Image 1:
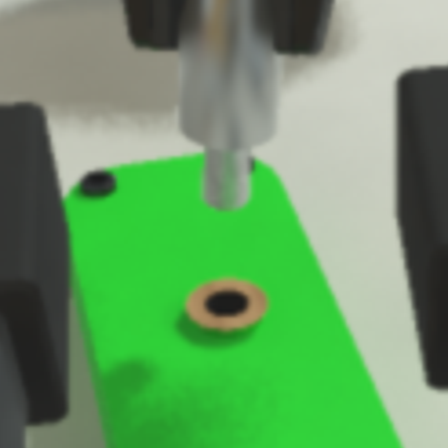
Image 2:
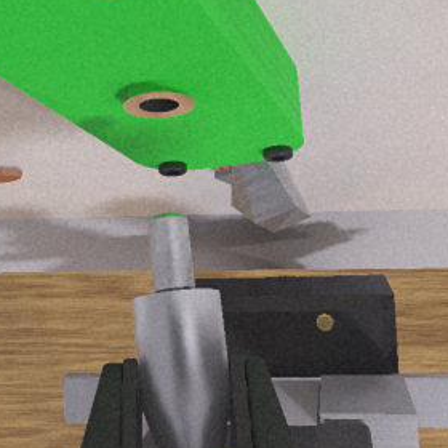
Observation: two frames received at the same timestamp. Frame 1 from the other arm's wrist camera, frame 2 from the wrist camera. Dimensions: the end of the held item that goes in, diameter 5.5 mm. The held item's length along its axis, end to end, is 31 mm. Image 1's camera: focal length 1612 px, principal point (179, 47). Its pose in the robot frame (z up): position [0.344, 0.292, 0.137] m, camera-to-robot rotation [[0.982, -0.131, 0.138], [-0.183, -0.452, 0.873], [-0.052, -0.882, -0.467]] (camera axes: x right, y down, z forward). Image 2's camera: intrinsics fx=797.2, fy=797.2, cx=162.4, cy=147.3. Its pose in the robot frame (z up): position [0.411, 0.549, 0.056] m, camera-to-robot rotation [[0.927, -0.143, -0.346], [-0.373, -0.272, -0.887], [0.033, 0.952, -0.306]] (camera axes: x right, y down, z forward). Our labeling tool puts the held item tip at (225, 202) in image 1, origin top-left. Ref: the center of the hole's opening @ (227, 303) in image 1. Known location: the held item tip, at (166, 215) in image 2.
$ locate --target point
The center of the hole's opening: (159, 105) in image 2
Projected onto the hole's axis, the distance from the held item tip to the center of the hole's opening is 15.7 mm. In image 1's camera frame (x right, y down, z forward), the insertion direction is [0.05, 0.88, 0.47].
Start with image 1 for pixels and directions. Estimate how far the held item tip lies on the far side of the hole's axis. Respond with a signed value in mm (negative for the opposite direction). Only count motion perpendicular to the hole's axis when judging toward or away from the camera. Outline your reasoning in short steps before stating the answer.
Image 1: tip at (225, 202), hole at (227, 303)
Image 2: tip at (166, 215), hole at (159, 105)
Let g be the gap along the axis, d the offset away from image 1's camera, and s the offset to the right in image 1
s ≈ 0.3 mm
In image 1 it looks 11.9 mm out along the axis: 0.8 g + 0.6 d = 11.9
In image 2 it looks 15.1 mm out along the axis: 0.93 g - 0.35 d - 0.07 s = 15.1
Solving: g = 15.8 mm, d = -1.2 mm
=> -1.2

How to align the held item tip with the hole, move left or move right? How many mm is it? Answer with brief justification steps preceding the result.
Tip at (225, 202), hole at (227, 303)
Gap along the axis ≈ 15.7 mm
Pushed straight in, it lands at (230, 309)
Its miss has a component of 2.7 px right
Scale that way ≈ 8.08 px/mm
Offset = 2.7 / 8.08 = 0.3 mm
=> Left, 0.3 mm
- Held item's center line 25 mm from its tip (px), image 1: (231, 15)
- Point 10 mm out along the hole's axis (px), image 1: (224, 237)
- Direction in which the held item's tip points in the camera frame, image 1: [-0.02, 0.88, 0.48]
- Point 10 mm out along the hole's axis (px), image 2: (161, 173)
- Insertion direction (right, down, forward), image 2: [-0.03, -0.95, 0.31]
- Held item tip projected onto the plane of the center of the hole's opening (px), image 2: (163, 107)
